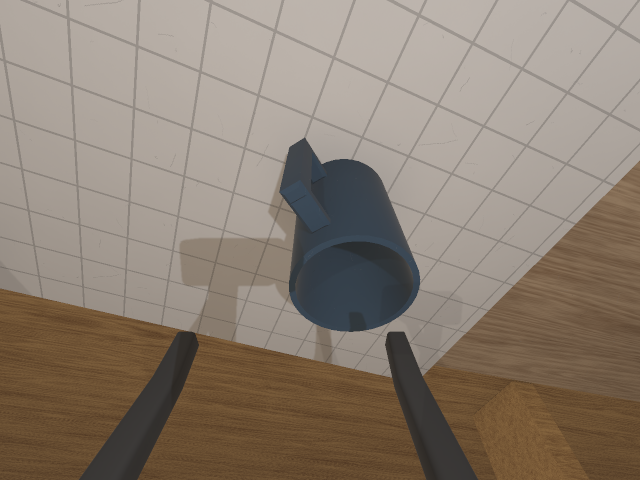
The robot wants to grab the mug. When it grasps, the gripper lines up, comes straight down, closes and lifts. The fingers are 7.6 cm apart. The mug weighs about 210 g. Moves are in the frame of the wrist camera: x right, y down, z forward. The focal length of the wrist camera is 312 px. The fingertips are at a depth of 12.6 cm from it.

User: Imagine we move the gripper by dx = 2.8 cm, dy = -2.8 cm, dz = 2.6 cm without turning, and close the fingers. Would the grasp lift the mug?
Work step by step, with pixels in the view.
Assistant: Open fingertips: [276, 265] and [432, 265]
Their height above the table: 10.3 cm
Way in: clear.
Between the pads: nothing. They close 0.3 cm short of it.
Answer: No.

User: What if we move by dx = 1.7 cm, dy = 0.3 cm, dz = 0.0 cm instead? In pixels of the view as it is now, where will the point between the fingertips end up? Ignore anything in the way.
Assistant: [335, 347]

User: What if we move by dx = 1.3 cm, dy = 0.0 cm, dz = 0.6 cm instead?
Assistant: [323, 334]
